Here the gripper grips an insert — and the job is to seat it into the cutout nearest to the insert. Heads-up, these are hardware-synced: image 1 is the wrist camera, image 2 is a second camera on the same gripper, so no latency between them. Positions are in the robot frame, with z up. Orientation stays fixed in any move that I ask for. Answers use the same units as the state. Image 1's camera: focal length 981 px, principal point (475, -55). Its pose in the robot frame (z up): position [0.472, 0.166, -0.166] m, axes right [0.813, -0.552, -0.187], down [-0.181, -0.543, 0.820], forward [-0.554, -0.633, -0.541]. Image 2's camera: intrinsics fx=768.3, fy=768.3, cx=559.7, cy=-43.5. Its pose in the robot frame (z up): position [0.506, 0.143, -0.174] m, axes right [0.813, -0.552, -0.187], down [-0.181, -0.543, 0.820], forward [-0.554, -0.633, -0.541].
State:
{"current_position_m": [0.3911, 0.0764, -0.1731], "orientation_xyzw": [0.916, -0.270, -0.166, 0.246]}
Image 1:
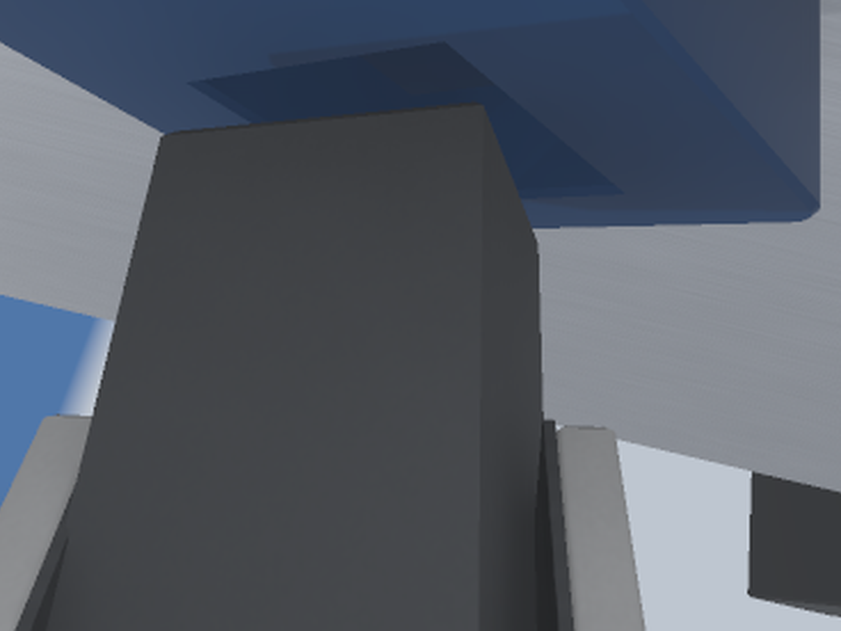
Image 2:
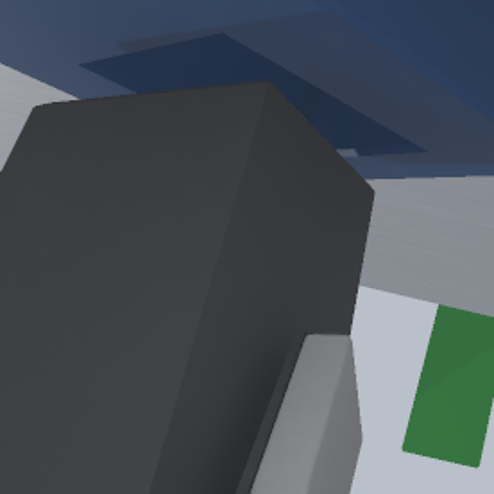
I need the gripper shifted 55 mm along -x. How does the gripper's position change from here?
[-0.0550, 0.0000, 0.0000]
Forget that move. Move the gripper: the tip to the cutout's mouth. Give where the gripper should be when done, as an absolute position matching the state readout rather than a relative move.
[0.3962, 0.0764, -0.1793]
